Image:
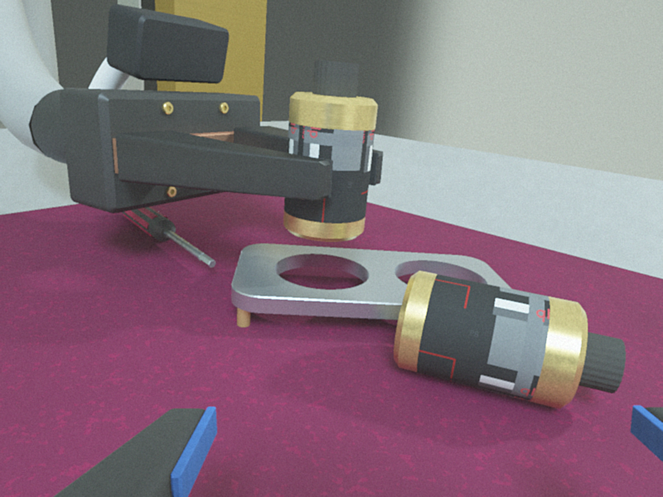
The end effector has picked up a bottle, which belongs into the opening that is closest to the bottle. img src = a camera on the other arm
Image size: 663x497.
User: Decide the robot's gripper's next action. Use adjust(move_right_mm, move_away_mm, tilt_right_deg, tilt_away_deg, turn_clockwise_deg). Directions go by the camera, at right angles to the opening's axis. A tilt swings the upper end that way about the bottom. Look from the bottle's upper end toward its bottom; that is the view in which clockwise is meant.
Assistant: adjust(1.0, -1.6, 0, 0, 0)
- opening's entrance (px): [322, 270]
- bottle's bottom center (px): [323, 230]
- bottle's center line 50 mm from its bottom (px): [333, 105]
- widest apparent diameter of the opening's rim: 95 px
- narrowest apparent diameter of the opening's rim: 35 px
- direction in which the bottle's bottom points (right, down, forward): [-0.09, 0.94, 0.33]
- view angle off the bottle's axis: 73°
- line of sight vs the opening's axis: 68°
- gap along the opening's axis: 17.2 mm
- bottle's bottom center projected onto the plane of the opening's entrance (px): [319, 268]
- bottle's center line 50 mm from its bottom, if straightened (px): [334, 106]
